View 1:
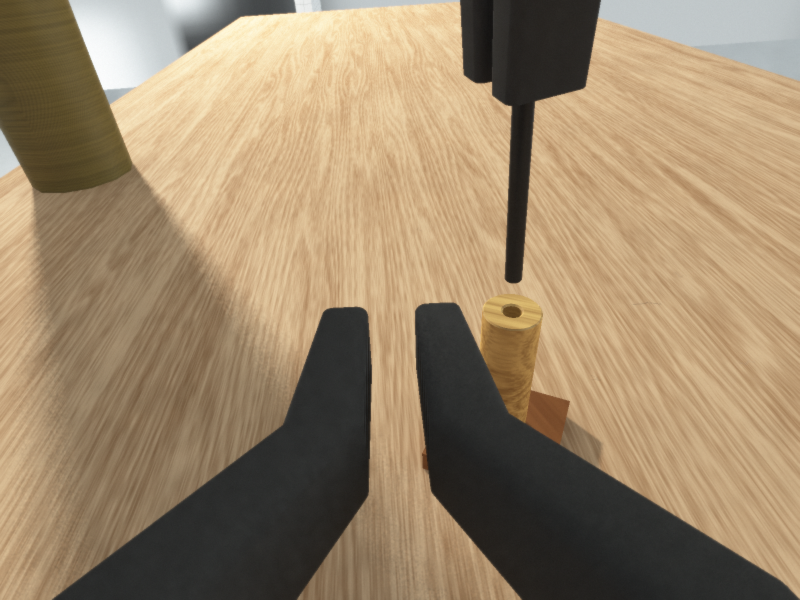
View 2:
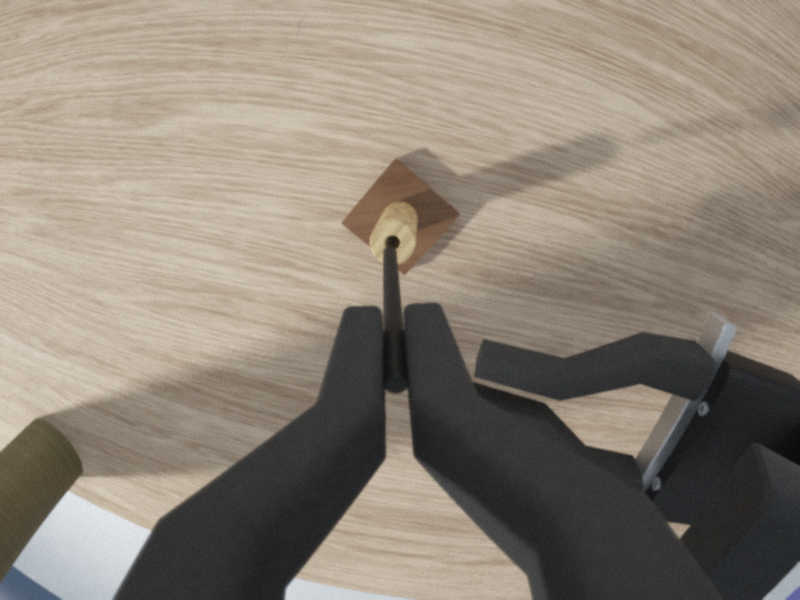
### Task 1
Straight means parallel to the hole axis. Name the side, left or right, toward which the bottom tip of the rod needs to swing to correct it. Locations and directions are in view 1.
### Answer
left
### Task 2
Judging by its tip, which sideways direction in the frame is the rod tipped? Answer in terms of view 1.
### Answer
Right
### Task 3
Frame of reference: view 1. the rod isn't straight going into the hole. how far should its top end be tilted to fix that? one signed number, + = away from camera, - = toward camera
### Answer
+7°
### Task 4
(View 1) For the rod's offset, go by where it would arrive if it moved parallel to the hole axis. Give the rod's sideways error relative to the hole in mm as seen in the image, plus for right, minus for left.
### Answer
-0.7 mm
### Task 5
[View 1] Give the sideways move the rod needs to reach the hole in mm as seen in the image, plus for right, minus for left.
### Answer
+0.7 mm
